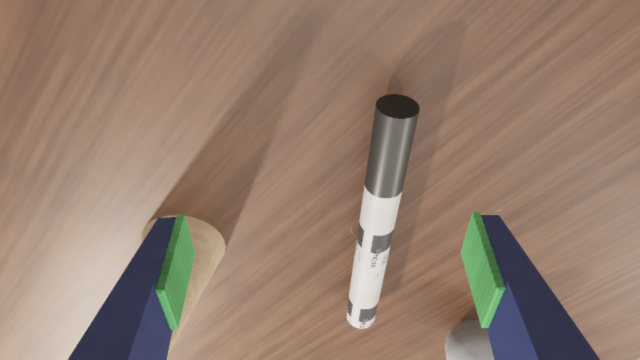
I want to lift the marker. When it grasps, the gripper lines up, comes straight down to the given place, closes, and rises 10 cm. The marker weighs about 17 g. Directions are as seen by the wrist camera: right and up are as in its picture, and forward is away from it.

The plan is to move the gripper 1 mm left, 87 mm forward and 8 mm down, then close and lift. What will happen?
It's held firmly, and lifts cleanly.
